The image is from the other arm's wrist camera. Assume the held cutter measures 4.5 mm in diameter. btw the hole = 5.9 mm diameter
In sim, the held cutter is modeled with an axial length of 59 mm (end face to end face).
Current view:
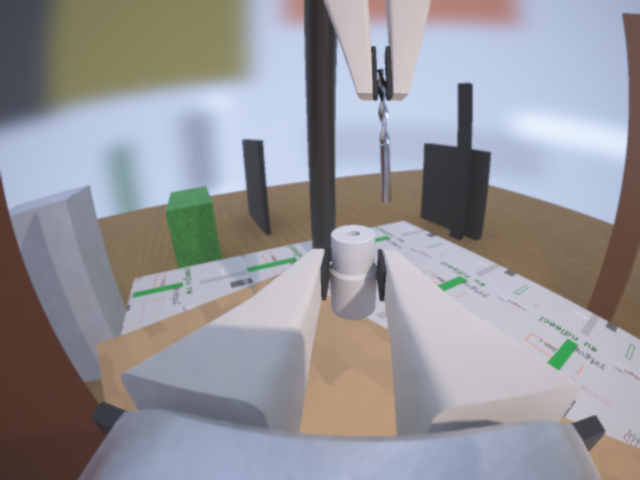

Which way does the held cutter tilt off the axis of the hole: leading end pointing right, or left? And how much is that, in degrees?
2° right
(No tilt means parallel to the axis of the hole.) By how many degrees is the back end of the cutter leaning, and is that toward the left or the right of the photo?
2°, toward the left.
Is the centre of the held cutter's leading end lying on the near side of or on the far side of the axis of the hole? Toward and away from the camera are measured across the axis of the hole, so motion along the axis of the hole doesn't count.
far side
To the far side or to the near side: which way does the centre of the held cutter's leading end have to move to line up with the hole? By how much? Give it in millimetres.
10.3 mm to the near side
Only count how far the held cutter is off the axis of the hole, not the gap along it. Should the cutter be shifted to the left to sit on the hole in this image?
Yes
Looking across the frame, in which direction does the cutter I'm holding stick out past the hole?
To the right.
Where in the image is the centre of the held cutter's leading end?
[386, 202]
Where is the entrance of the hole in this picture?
[353, 233]
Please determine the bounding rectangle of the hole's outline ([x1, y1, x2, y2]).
[346, 230, 359, 236]
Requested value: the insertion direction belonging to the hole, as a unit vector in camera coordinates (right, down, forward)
[0.05, 0.90, 0.42]
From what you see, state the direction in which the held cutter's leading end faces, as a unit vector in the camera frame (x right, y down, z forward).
[0.08, 0.92, 0.40]
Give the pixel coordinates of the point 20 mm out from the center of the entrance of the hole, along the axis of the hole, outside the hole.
[352, 188]
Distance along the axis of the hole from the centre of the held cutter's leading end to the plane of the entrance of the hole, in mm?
10.6 mm
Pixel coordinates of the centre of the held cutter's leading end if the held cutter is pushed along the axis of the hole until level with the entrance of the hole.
[385, 224]
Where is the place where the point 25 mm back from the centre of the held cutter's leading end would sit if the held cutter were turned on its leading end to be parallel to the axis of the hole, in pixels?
[386, 147]
